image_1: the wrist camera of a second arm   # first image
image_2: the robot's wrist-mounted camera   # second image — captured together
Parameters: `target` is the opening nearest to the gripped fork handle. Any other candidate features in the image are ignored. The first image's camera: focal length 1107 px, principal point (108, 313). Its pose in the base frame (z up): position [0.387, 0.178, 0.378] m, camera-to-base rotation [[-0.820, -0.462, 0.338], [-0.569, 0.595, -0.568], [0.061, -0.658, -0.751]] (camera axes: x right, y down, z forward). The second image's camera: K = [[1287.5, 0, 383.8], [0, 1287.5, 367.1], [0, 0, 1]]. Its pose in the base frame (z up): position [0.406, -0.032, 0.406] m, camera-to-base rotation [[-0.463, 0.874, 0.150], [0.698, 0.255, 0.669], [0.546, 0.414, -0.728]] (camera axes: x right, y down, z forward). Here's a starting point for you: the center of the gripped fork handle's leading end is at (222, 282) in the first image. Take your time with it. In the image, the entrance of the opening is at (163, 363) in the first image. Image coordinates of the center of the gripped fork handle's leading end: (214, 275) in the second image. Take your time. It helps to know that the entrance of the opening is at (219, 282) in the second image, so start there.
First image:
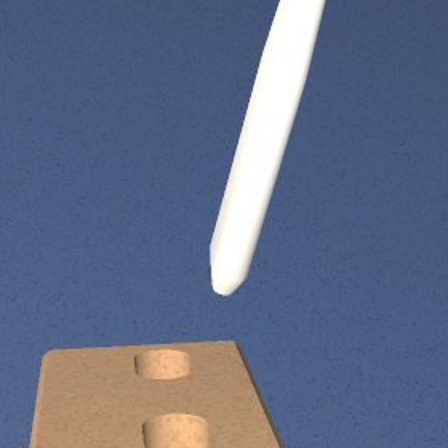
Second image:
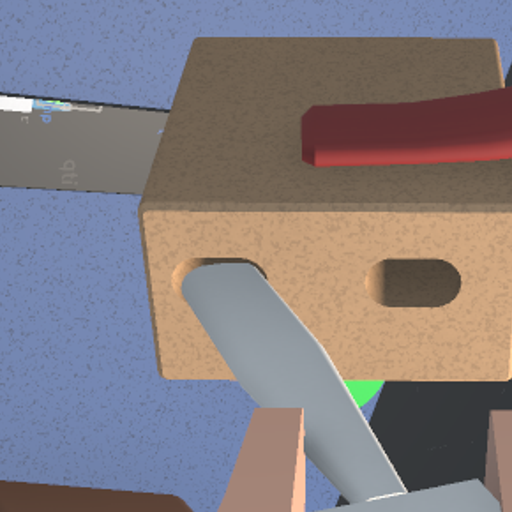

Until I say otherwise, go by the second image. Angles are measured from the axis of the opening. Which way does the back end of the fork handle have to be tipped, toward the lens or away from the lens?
Away from the lens

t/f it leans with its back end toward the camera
true

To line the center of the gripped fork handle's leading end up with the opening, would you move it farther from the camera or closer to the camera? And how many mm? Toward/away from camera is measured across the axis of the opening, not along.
Farther, 10 mm

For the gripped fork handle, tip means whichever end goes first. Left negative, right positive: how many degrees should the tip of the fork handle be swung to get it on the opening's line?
16.3°

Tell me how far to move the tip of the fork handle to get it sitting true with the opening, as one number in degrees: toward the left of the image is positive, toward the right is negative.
-16.3°
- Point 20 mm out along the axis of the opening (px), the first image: (157, 239)
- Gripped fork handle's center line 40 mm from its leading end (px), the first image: (292, 35)
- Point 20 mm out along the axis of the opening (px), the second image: (204, 358)
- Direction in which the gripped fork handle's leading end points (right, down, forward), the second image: [-0.34, -0.36, 0.87]
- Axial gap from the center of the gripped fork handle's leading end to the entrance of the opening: 13 mm
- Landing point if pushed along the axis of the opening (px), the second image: (224, 228)
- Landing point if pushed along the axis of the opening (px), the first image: (224, 363)
